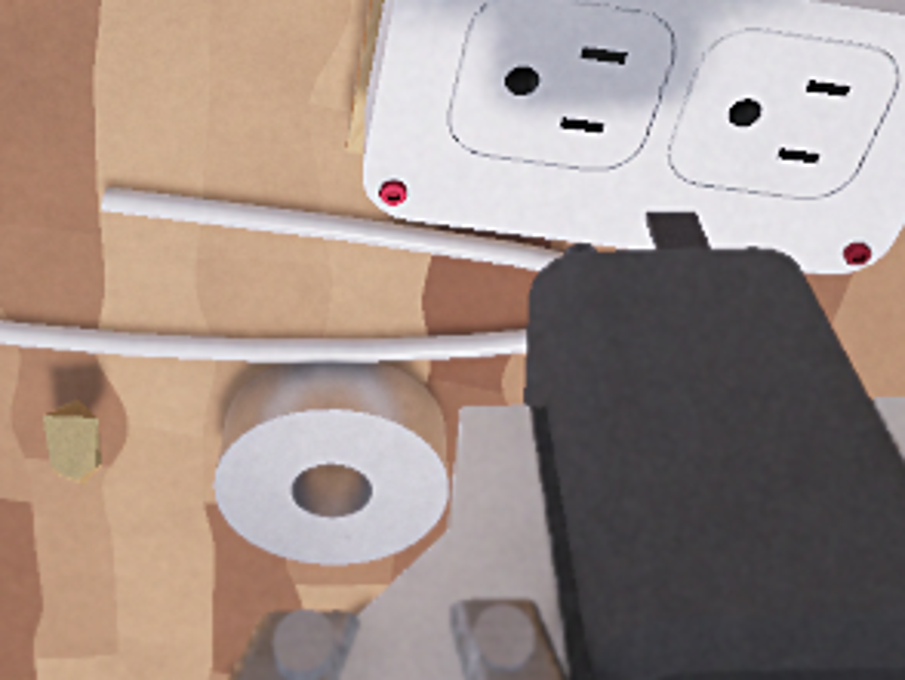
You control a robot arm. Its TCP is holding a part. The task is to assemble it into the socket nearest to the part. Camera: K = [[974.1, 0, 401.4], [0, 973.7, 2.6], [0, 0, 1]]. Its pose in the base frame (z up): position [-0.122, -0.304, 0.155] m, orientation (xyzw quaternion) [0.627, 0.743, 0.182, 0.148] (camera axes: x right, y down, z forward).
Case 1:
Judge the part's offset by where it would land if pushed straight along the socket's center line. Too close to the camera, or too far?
Too far.

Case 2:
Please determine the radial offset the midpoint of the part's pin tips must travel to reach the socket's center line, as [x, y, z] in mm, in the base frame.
[-7.4, -6.2, 0.0]

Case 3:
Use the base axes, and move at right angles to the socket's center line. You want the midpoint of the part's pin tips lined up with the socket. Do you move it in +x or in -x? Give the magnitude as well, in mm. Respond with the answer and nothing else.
7.4 mm -x

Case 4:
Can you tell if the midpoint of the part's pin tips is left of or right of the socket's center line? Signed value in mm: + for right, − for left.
2.0

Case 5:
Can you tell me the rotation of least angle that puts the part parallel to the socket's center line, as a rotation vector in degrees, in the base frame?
[0, 0, 0]

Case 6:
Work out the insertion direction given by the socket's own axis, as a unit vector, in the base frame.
[0.00, 0.00, -1.00]

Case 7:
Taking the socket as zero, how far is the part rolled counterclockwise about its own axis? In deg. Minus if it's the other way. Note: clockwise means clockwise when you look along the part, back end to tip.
11

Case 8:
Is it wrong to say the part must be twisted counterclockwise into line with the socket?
Yes

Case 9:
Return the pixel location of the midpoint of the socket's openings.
(559, 86)

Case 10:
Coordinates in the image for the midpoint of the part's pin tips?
(624, 252)

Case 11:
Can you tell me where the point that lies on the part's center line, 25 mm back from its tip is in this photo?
(674, 411)

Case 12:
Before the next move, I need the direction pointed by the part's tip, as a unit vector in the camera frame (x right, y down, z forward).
[-0.01, -0.46, 0.89]

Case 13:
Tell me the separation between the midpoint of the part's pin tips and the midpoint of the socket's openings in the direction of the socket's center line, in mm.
27.4

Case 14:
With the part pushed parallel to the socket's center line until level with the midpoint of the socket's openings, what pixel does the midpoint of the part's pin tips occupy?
(587, 132)

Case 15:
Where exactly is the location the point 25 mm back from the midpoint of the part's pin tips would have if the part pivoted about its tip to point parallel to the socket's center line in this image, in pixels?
(674, 411)
